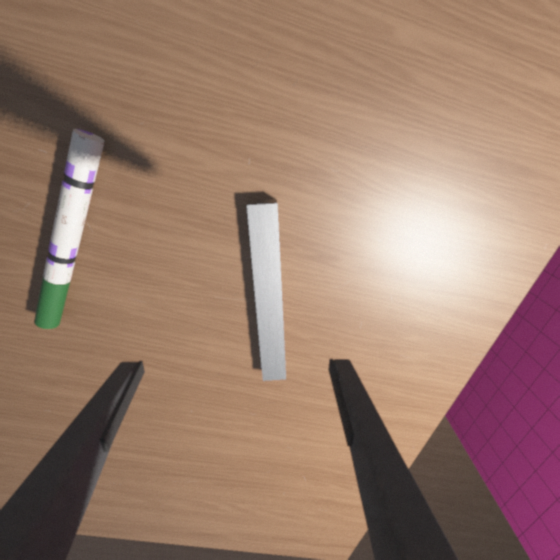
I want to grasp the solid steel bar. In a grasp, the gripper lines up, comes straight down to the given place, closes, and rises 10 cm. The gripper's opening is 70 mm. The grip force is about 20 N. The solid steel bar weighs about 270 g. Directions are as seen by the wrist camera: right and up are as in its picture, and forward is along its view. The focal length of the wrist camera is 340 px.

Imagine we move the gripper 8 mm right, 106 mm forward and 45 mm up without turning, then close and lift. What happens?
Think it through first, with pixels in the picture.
Open fingertips: (217, 261) and (318, 261)
Their height above the table: 9 mm
Way in: clear.
The fingers overlap it by 4 mm from their tips.
Width at the pads: 18 mm
Once gripped, the pads press on it head-on.
Weight: about 270 g
Center of mass: (269, 299), 32 mm horizontally from the middle of where it's gripped
The pads can hold that.
Answer: It's held firmly, and lifts cleanly.

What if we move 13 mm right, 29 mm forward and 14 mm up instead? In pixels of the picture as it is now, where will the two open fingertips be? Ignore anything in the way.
(197, 319) and (348, 318)

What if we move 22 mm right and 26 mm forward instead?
(215, 351) and (367, 349)
